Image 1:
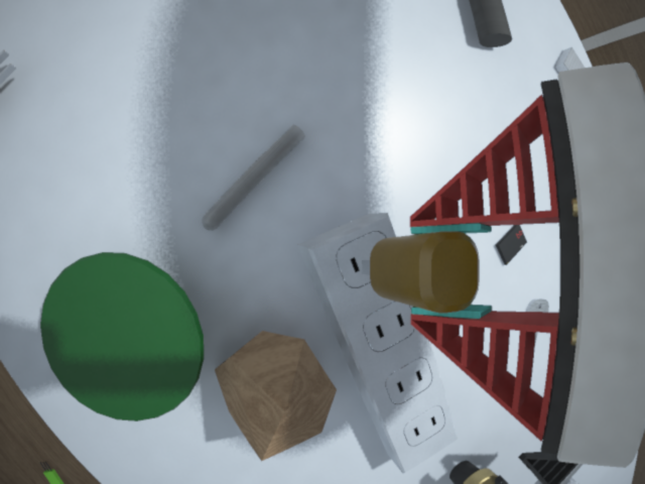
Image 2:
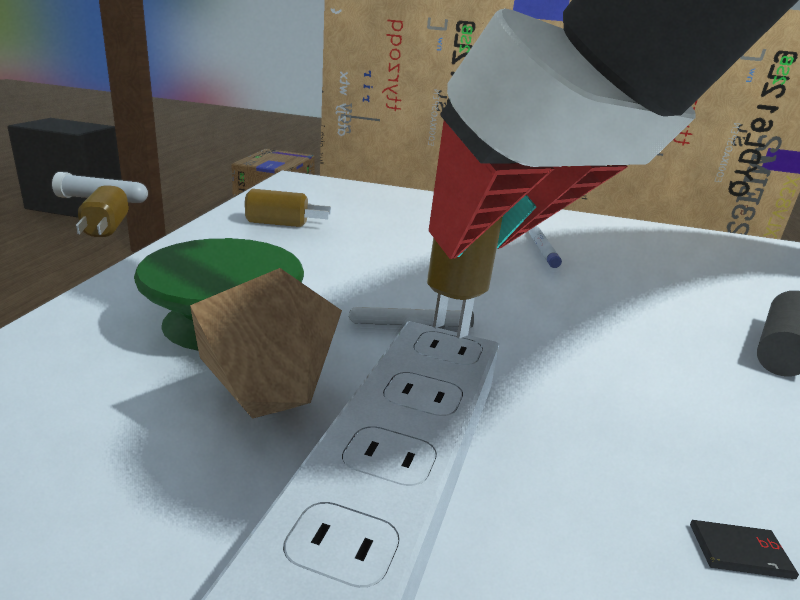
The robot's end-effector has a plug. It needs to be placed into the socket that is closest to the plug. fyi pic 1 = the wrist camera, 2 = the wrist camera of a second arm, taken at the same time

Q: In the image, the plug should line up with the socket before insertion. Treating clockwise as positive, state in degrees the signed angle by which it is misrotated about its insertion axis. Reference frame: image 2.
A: +23°

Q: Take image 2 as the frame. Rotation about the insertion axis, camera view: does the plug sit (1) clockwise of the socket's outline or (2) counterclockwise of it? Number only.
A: 1

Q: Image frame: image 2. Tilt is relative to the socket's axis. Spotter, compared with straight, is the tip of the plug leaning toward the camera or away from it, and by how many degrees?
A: Toward the camera, 6°

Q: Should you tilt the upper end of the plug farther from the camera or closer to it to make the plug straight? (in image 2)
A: closer

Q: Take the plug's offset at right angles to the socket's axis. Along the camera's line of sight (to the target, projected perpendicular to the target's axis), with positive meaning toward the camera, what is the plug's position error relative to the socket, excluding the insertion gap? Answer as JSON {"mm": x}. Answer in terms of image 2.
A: {"mm": 2.6}

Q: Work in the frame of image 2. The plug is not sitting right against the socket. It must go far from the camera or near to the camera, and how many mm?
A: Far from the camera, by 2.6 mm.
